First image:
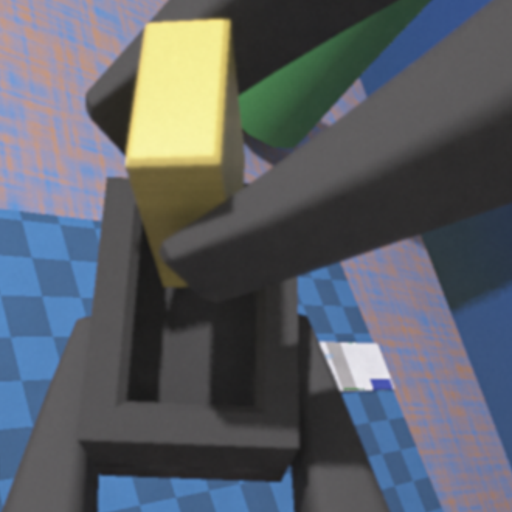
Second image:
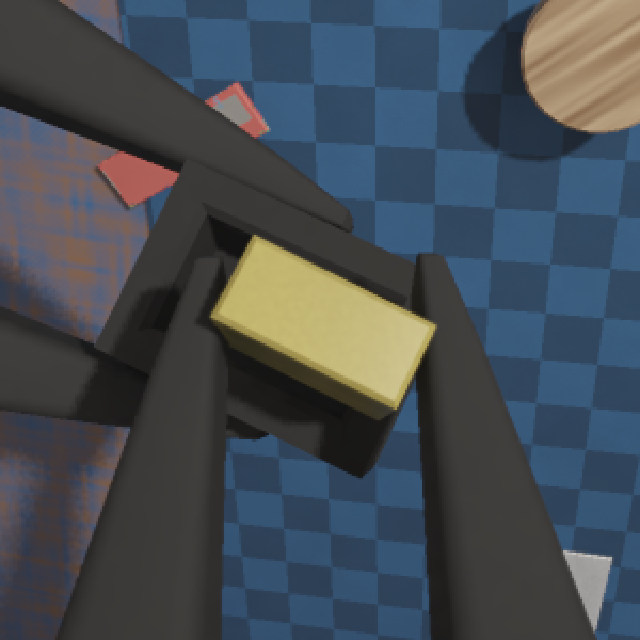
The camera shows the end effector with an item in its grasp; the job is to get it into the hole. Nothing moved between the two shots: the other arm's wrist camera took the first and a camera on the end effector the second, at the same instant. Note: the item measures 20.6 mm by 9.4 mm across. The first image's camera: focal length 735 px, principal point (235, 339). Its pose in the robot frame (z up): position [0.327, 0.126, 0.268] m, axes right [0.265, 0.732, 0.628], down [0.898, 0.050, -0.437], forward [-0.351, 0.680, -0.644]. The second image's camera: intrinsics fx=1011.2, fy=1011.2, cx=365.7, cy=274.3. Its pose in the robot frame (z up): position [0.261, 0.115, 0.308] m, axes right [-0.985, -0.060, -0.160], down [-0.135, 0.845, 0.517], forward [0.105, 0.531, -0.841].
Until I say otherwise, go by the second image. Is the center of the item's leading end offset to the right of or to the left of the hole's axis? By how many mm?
right, 7.2 mm
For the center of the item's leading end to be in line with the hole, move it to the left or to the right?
left
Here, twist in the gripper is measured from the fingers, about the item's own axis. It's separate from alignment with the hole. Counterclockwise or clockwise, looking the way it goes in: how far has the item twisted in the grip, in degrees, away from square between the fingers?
clockwise, 27.5 degrees
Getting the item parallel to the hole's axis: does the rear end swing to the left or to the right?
left
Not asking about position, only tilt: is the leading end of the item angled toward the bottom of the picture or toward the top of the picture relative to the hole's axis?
down
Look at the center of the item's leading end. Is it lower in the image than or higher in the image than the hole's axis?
lower
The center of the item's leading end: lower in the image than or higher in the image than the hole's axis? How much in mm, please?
lower, 4.7 mm
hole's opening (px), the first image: (195, 302)
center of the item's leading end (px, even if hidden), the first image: (207, 222)
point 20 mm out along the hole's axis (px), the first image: (193, 226)
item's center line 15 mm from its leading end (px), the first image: (190, 140)
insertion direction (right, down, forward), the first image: [-0.04, 0.37, 0.93]
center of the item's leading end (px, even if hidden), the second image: (319, 348)
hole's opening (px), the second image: (271, 314)
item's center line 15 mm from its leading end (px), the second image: (322, 331)
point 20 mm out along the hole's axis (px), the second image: (238, 299)
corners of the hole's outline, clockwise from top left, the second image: (204, 212), (396, 301), (340, 420), (148, 327)
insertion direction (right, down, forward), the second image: [0.09, 0.12, 0.99]
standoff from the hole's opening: 6.7 mm
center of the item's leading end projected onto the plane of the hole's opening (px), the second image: (326, 350)
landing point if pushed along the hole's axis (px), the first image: (206, 247)
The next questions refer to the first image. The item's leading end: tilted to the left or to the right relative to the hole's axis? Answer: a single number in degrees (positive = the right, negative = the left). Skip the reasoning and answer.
7.2
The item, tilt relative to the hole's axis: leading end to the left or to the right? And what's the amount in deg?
right, 7.2°
